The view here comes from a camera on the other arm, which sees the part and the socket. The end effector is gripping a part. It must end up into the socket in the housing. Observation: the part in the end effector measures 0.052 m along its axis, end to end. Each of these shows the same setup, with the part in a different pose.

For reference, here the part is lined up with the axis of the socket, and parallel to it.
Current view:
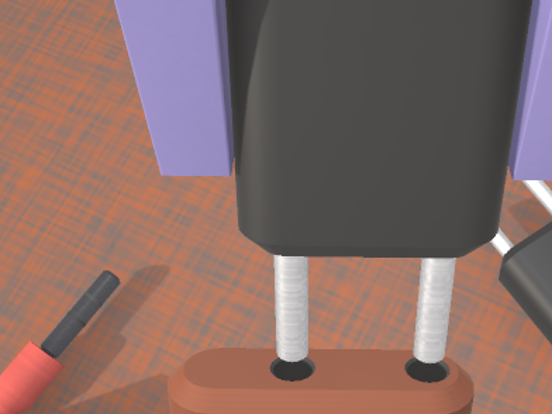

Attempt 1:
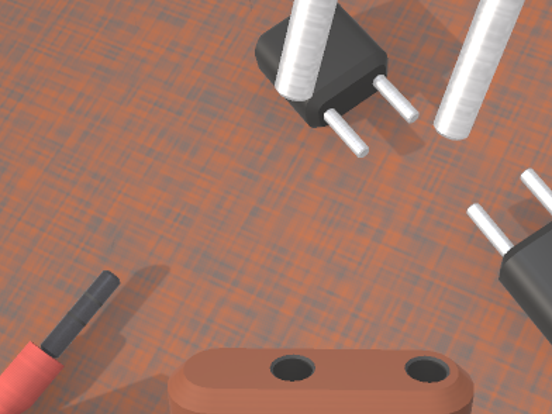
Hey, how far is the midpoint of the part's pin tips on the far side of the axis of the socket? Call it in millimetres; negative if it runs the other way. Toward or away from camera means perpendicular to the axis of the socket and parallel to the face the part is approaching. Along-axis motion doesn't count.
0.5

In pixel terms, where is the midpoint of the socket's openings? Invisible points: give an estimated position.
(360, 368)

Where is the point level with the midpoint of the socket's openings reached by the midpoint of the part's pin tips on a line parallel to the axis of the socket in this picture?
(361, 366)

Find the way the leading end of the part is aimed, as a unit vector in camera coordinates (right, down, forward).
[-0.26, 0.73, 0.63]

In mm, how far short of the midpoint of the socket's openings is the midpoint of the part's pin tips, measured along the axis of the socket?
36.0 mm

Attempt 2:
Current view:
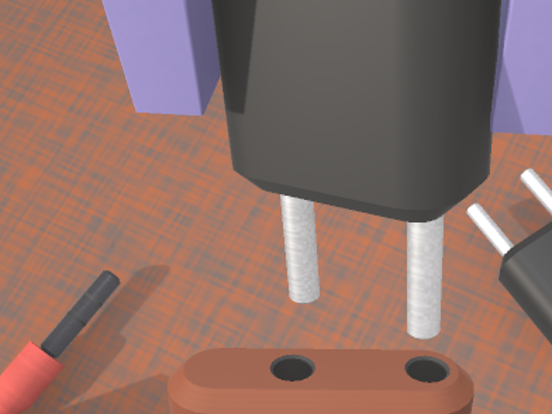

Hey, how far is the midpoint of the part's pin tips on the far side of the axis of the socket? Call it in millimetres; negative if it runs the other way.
2.3

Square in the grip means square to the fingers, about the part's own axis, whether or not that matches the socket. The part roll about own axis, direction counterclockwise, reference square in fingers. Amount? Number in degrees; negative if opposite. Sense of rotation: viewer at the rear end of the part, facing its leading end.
-26

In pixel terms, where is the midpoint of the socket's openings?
(360, 368)

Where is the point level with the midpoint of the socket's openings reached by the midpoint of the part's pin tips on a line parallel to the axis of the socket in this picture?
(359, 358)

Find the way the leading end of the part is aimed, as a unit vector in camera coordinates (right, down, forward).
[0.05, 0.83, 0.55]

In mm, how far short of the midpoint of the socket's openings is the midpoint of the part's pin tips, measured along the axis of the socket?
7.5 mm

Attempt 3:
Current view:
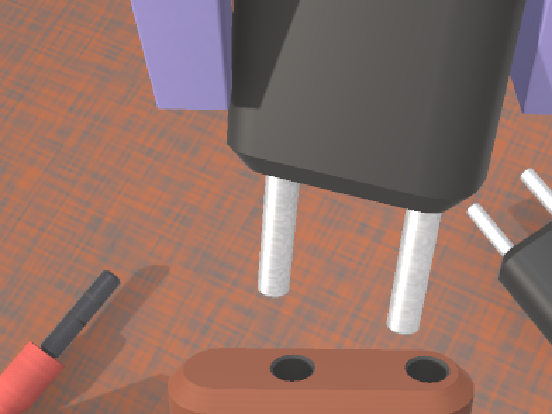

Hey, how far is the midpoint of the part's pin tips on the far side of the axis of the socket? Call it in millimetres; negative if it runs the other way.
1.5

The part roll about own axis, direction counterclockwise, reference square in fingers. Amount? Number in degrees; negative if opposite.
-21

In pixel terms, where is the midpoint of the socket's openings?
(360, 368)

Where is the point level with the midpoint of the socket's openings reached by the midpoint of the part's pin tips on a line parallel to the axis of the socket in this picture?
(334, 361)

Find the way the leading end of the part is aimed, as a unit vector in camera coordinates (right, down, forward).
[-0.11, 0.86, 0.50]

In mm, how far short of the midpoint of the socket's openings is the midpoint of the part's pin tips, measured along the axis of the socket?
8.6 mm

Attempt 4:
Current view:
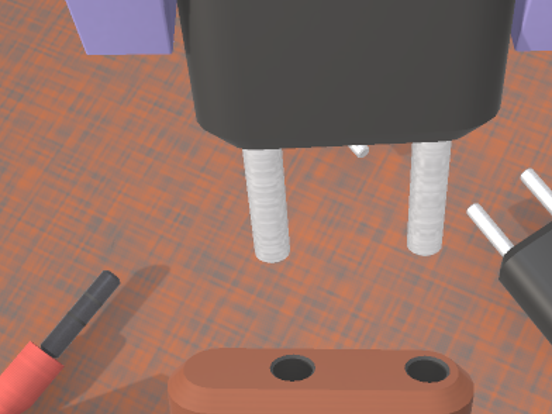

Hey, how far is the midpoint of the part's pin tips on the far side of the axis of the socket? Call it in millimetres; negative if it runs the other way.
-1.7

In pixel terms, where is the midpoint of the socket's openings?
(360, 368)

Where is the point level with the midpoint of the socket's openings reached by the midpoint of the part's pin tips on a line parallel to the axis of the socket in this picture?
(344, 374)

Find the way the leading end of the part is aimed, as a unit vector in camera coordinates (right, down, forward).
[0.03, 0.70, 0.71]

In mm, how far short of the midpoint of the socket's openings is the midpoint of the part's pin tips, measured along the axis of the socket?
19.3 mm

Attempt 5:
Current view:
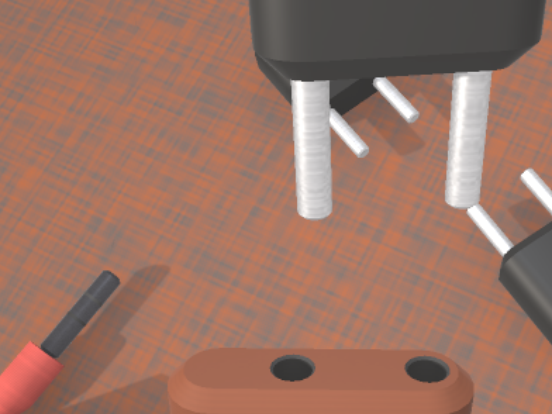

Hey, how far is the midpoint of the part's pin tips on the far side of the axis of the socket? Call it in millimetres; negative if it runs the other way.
3.2

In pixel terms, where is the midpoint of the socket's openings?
(360, 368)

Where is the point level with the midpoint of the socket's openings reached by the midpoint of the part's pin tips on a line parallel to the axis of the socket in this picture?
(379, 356)

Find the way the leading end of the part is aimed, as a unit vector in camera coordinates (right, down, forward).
[0.02, 0.81, 0.58]

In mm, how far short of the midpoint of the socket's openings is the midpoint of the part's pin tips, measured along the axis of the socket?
23.1 mm

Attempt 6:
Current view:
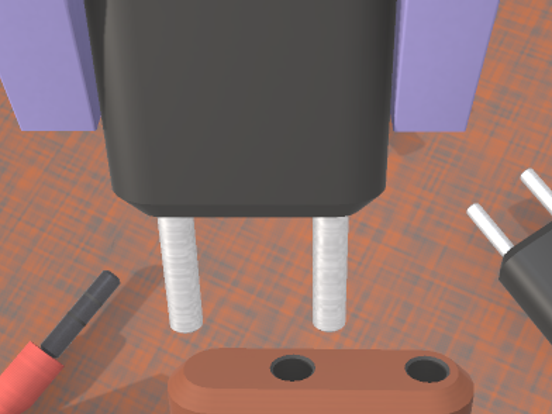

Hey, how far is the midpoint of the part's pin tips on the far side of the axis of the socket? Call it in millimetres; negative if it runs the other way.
-1.0

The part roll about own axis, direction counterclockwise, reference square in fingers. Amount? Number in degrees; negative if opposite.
0

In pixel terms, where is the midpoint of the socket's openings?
(360, 368)

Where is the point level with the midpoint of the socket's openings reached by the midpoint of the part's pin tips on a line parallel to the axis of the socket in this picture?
(260, 372)

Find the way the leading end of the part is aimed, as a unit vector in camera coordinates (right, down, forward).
[-0.02, 0.83, 0.56]

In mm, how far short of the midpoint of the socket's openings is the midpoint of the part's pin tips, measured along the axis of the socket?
7.7 mm
